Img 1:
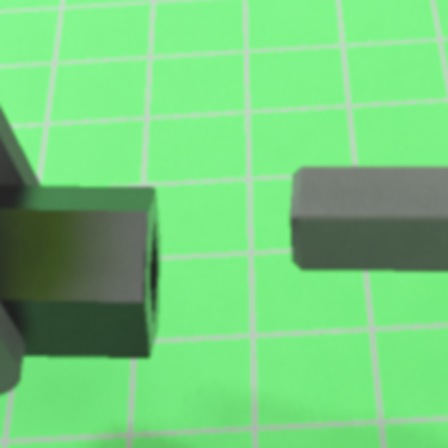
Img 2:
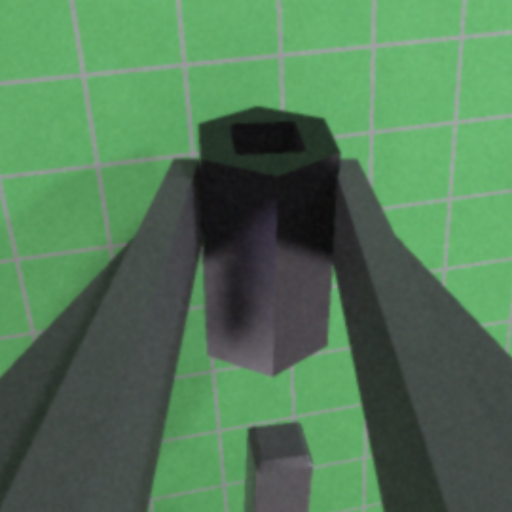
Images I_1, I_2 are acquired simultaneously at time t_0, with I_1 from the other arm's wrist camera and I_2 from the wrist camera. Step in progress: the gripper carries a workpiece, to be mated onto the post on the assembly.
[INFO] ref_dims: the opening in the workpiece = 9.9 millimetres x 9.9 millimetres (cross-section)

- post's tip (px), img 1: (291, 218)
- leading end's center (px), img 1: (154, 272)
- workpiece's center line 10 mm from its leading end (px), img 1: (74, 270)
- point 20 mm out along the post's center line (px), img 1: (128, 217)
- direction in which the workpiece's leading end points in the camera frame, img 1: [1.00, 0.02, -0.03]
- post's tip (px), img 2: (279, 440)
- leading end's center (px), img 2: (263, 328)
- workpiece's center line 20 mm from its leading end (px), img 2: (265, 226)
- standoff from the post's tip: 17.4 mm
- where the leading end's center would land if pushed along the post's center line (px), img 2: (259, 409)
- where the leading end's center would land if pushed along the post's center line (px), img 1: (293, 273)
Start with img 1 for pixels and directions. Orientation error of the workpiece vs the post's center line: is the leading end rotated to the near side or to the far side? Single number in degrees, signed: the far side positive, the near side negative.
+4
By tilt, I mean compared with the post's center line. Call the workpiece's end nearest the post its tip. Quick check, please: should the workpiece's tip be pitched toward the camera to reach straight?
Yes
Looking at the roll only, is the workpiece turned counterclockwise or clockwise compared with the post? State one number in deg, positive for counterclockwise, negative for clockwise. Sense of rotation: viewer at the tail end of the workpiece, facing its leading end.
-4
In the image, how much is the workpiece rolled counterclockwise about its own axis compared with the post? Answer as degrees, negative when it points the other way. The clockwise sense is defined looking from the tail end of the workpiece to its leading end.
-4
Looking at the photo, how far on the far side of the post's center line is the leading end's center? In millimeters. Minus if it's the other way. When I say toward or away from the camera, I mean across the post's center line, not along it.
+3.5
